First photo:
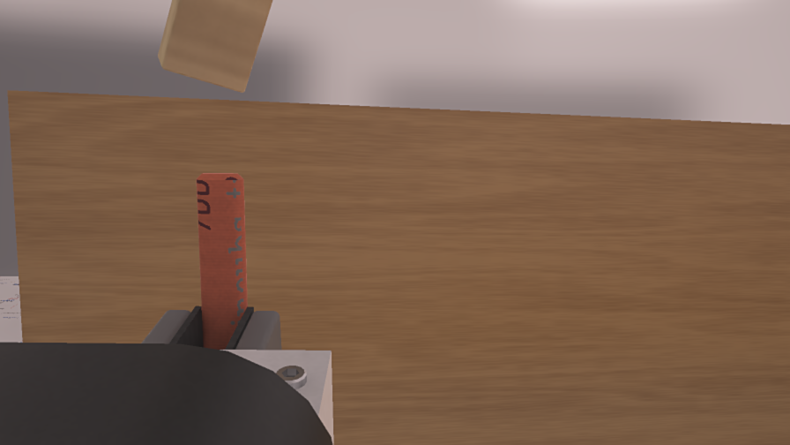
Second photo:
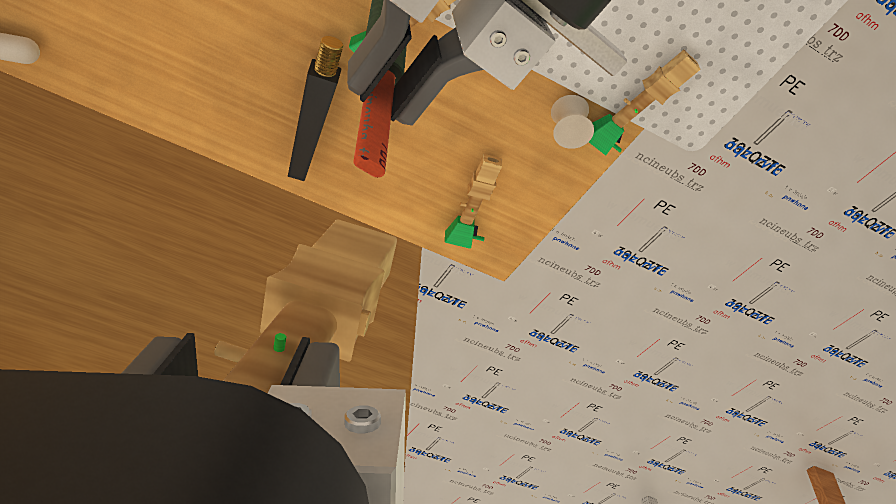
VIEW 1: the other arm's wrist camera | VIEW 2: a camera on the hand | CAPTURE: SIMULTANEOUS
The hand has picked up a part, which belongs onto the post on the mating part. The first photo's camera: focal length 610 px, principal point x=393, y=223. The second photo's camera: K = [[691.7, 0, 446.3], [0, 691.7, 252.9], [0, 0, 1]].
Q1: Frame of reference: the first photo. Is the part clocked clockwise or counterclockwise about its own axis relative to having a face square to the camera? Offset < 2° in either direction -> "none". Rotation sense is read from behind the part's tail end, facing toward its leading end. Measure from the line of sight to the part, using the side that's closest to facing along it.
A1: counterclockwise
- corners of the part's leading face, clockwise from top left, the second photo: x=335, y=218, x=398, y=237, x=389, y=276, x=328, y=257
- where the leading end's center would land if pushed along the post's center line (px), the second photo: x=369, y=197
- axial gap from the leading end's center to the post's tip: 18.4 mm
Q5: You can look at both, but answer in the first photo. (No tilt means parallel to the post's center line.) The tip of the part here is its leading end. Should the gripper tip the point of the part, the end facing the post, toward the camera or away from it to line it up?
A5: Toward the camera
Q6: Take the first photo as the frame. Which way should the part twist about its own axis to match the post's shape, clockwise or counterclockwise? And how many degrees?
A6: clockwise, 26.9°
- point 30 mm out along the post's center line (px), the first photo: x=213, y=4
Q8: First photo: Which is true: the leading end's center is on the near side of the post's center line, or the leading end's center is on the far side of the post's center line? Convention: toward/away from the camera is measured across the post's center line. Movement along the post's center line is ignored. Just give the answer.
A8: far side
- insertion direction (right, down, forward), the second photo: [0.01, -0.71, 0.70]
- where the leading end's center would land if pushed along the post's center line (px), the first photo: x=204, y=170
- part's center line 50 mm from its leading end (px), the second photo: x=277, y=363
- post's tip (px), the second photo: x=369, y=169
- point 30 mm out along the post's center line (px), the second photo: x=357, y=255
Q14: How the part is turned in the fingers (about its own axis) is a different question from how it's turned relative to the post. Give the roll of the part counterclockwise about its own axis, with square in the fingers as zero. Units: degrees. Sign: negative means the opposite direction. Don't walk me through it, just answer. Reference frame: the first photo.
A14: -11.5
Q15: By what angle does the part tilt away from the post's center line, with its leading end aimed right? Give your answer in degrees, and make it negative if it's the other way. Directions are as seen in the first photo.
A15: -17.4
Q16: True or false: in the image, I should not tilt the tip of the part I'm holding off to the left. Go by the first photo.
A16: True
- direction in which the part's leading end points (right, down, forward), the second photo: [0.19, -0.41, 0.89]
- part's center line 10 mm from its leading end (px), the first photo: x=215, y=24
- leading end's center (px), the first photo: x=200, y=75
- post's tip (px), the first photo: x=219, y=173
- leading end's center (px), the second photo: x=362, y=247
